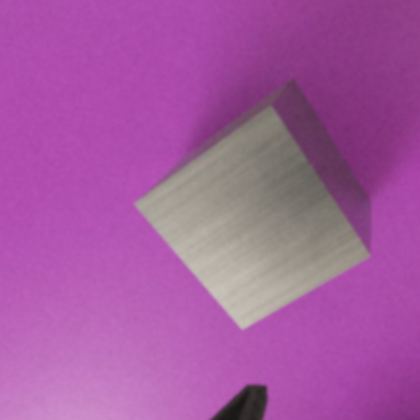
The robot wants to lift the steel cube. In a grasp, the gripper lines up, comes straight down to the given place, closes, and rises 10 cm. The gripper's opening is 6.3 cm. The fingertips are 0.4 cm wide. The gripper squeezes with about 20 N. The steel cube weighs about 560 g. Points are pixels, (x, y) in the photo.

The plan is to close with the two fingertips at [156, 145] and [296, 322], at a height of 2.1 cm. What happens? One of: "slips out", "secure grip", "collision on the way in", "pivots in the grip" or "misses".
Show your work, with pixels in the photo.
Way in: clear.
The fingers overlap it by 2.1 cm from their tips.
Width at the pads: 4.1 cm
Once gripped, the pads press on it head-on.
Weight: about 560 g
Center of mass: [268, 202], 1.6 cm horizontally from the middle of where it's gripped
The pads can hold that.
Answer: secure grip
